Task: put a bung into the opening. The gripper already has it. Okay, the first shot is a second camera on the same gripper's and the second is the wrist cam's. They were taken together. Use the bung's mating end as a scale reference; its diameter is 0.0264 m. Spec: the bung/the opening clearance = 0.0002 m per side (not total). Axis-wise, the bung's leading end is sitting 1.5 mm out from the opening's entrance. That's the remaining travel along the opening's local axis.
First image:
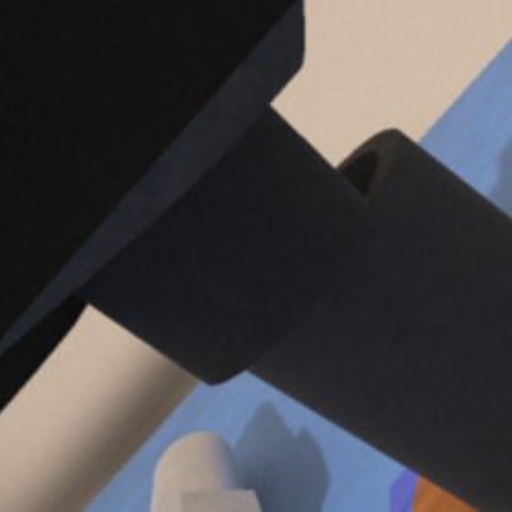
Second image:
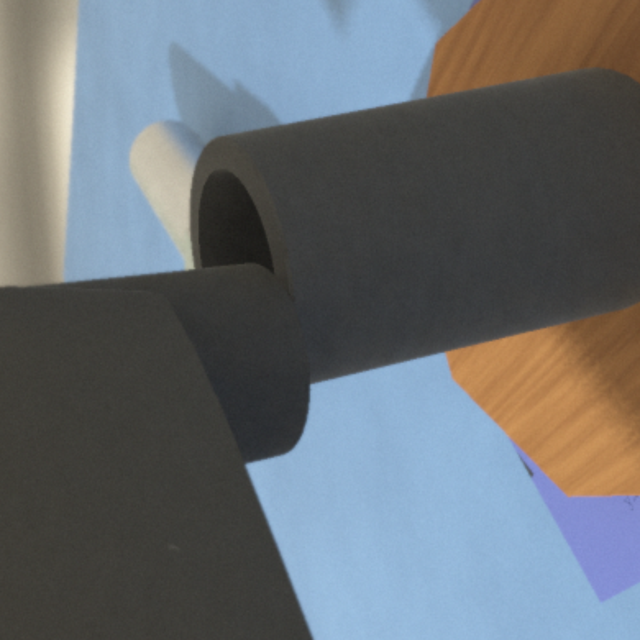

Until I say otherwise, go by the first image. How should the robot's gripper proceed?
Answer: Tilt the bung's tail end 5.7 degrees down in the image and 2.0 degrees away from the camera, pivoting on its tip. Shift the bung 6 mm up in the image and 12 mm away from the camera. Then slide it straight in.

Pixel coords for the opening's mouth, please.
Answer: (311, 232)

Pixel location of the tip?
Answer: (287, 283)

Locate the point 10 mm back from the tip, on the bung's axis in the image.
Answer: (219, 226)

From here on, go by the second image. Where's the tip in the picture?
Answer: (260, 360)

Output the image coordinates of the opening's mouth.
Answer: (234, 269)

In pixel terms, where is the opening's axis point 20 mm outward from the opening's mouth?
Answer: (91, 300)

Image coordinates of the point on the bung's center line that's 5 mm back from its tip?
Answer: (224, 366)

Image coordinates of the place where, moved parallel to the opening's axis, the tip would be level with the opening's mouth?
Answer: (271, 357)

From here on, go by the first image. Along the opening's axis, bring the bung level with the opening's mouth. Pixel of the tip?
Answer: (298, 290)

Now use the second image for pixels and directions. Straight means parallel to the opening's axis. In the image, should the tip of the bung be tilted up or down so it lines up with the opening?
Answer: up

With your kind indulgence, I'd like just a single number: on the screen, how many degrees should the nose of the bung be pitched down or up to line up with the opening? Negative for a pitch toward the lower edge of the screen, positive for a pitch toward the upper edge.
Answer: +3.4°

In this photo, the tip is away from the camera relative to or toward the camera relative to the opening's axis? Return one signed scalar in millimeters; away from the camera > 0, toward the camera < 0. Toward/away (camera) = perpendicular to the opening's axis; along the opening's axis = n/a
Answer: -6

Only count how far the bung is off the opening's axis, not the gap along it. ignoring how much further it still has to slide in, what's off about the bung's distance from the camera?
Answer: it's too close
